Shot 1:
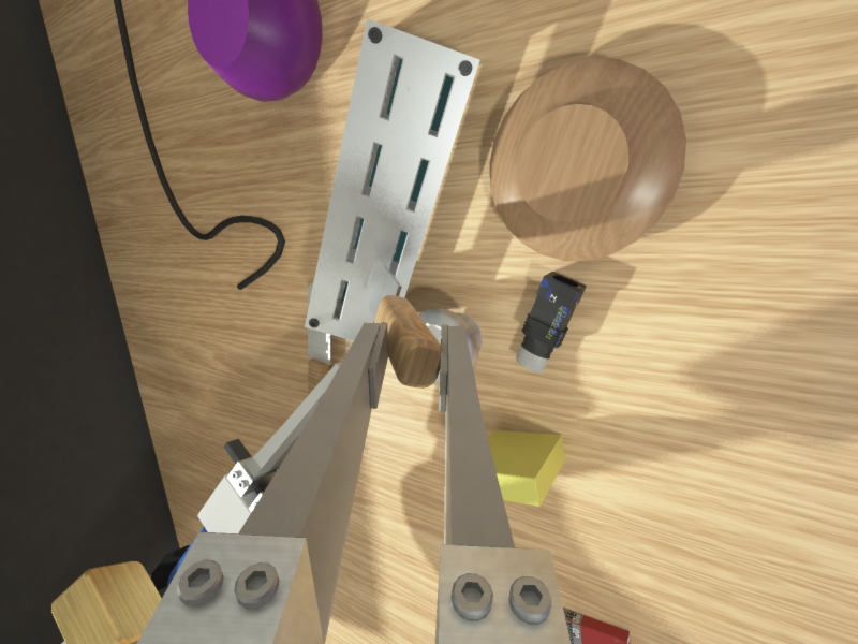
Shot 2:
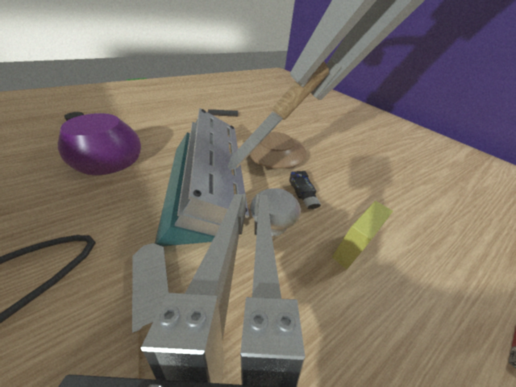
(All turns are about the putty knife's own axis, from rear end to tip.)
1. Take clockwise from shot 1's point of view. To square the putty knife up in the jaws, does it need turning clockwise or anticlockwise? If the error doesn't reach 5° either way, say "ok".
anticlockwise
